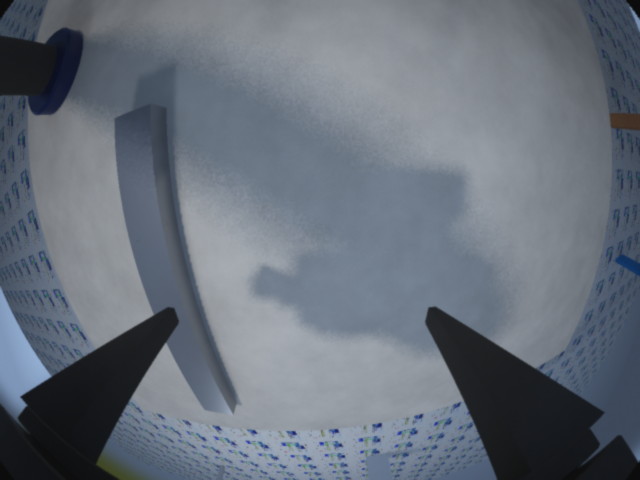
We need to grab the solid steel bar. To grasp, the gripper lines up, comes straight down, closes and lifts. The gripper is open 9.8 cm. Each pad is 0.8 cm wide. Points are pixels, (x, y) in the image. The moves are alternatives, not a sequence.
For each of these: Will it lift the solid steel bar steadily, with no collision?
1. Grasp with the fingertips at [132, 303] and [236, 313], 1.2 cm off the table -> Yes.
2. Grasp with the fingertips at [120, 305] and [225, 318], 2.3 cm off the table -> No.
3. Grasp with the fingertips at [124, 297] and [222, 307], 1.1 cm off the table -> Yes.
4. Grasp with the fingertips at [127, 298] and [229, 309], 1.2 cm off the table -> Yes.
